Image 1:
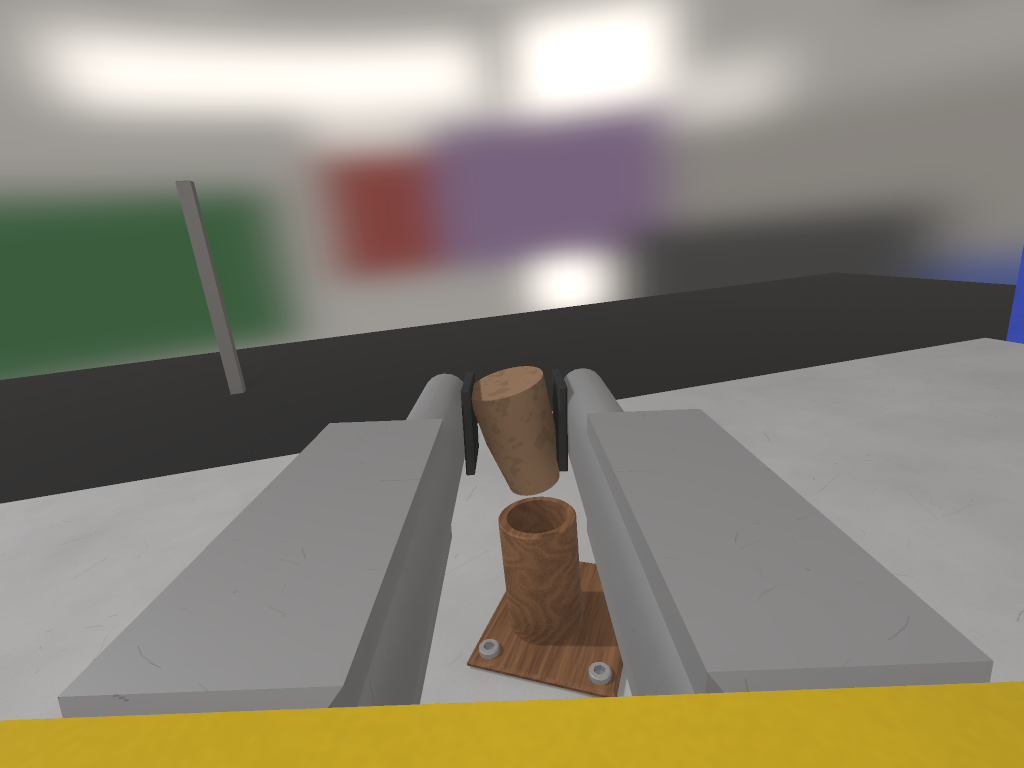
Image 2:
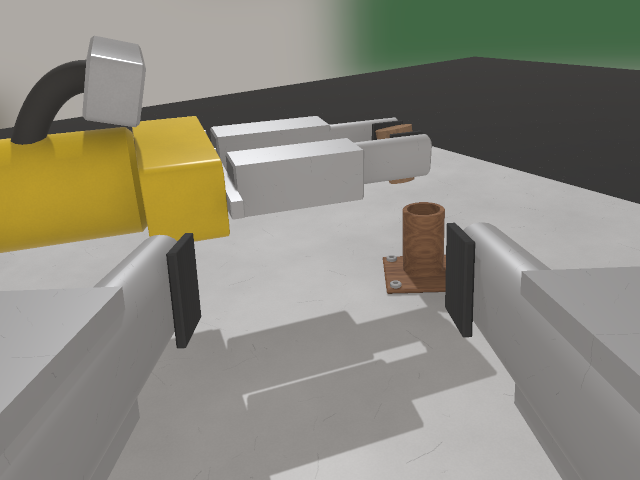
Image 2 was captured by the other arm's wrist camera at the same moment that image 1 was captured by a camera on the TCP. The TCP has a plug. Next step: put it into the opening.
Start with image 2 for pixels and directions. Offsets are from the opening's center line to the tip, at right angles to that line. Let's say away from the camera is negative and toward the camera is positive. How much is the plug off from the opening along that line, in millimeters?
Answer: +6.3 mm

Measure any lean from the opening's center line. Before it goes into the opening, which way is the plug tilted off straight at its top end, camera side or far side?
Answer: Far side

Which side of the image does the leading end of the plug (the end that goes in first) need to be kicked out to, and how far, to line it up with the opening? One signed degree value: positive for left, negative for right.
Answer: 9°

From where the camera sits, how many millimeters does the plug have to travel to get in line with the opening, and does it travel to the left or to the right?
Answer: 12.4 mm, to the right

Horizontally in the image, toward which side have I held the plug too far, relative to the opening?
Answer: The left.
